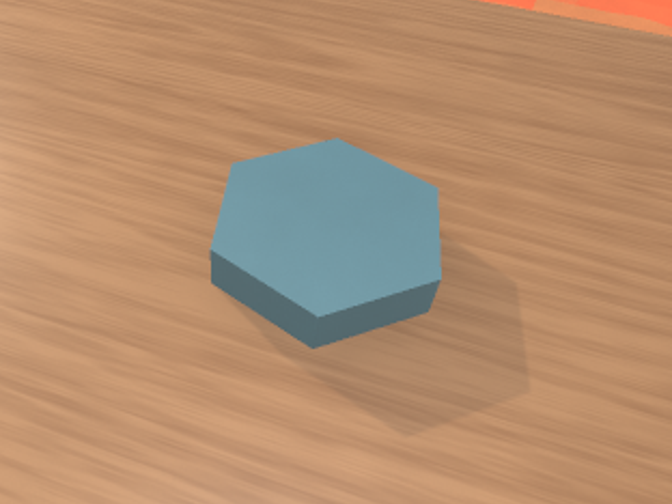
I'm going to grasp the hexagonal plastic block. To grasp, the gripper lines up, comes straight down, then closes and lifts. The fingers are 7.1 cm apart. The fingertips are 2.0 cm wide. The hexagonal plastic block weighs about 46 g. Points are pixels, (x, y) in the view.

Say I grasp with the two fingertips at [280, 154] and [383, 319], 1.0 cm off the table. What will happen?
It's held firmly, and lifts cleanly.
